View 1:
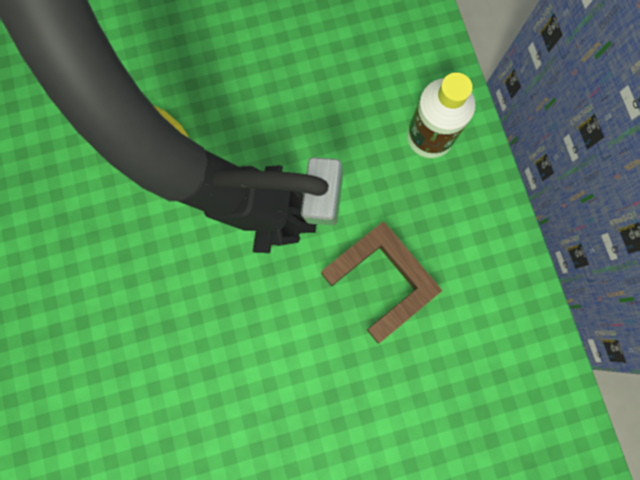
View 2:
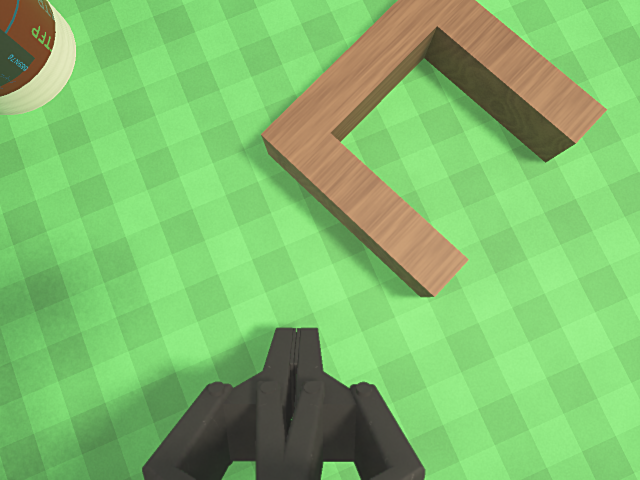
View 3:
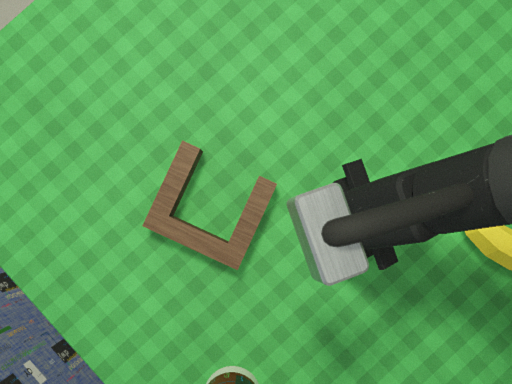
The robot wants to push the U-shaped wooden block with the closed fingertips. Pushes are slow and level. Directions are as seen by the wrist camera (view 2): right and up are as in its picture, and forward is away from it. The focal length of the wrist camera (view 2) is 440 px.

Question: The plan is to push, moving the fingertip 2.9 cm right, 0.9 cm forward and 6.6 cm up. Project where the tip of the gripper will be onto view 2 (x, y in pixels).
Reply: [373, 180]

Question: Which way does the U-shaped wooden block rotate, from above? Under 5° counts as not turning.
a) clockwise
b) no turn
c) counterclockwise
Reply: b
